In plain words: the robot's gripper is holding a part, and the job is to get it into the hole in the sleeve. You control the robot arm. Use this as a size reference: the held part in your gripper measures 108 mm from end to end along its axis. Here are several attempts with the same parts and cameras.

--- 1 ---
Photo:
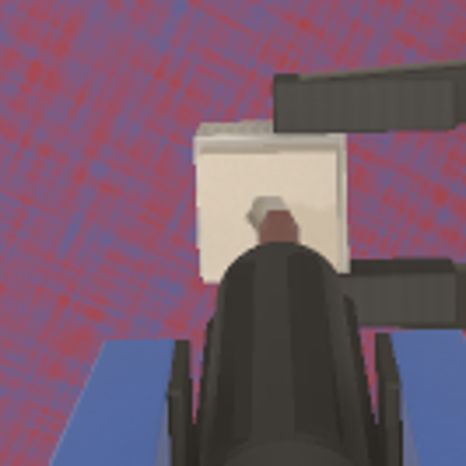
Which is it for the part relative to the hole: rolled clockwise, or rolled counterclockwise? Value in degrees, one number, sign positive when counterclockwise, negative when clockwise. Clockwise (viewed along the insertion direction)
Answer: 0.0
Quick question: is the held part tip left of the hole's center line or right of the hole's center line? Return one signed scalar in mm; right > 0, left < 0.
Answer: 1.8
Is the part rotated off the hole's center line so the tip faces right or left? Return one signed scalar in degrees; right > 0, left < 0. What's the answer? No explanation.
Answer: -3.0

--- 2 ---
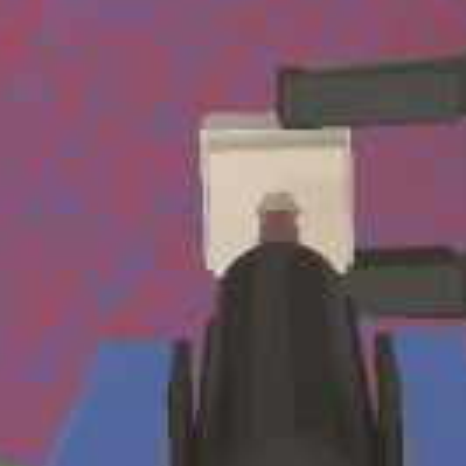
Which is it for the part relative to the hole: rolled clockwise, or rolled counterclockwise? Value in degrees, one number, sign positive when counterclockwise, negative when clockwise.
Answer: 0.0
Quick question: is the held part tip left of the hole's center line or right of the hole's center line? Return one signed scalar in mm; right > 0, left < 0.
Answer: 0.0
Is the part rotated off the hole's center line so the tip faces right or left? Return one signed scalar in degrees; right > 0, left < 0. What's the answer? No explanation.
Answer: 0.0

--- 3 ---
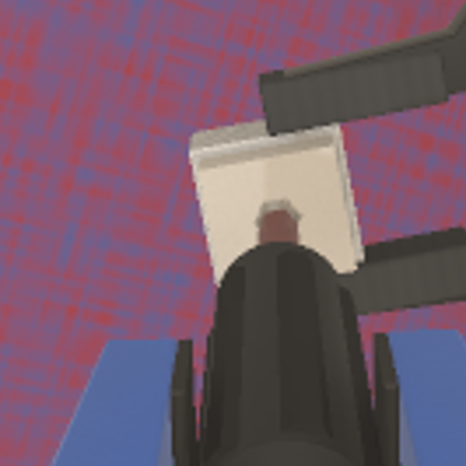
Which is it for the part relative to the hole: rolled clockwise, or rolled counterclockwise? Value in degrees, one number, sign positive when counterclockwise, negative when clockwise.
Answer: 0.0
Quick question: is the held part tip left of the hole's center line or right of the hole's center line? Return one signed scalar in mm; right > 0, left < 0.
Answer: 0.0
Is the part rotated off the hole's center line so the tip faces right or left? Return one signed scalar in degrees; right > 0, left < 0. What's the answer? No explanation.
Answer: -0.1

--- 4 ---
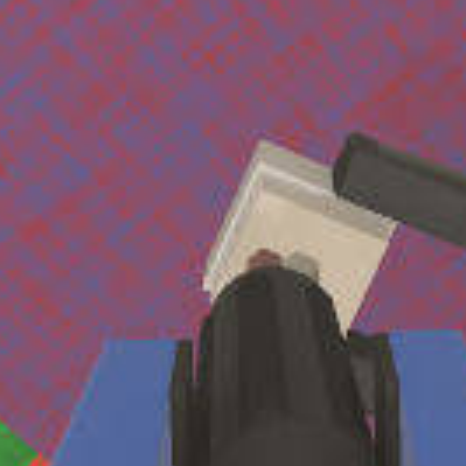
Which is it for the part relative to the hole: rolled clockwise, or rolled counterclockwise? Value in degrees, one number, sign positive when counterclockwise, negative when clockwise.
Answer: 2.3
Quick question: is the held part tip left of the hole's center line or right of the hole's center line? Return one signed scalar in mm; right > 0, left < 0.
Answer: -5.3
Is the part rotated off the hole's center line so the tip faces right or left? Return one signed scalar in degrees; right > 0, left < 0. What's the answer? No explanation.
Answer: -2.4

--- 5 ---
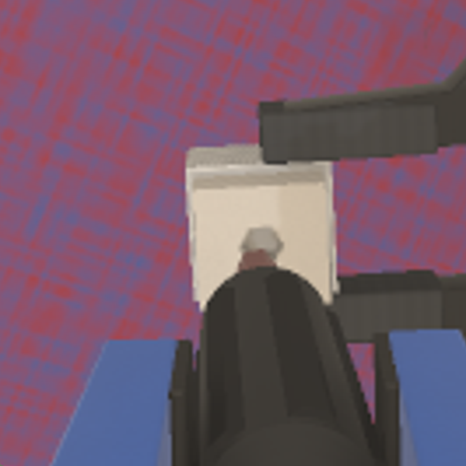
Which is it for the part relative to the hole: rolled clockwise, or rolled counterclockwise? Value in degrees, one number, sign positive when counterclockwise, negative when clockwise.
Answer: 5.7
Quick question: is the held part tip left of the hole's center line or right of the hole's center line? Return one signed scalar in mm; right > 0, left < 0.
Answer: -0.9
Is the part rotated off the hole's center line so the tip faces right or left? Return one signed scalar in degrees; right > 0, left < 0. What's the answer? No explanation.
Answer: -2.0

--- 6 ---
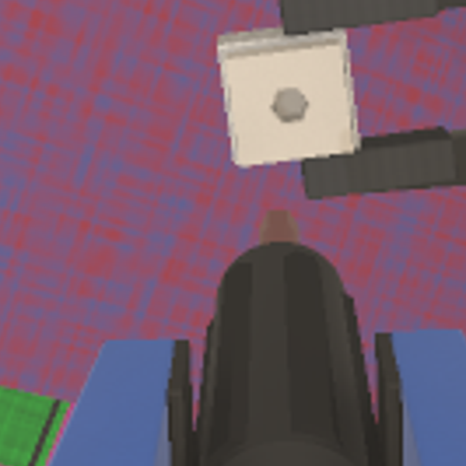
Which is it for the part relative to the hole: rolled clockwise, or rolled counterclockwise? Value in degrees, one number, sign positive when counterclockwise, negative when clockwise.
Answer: -3.2
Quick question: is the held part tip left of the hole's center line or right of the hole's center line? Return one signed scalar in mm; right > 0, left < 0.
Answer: -2.6
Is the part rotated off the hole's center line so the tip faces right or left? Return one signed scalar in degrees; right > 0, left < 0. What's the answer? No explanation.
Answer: 0.0
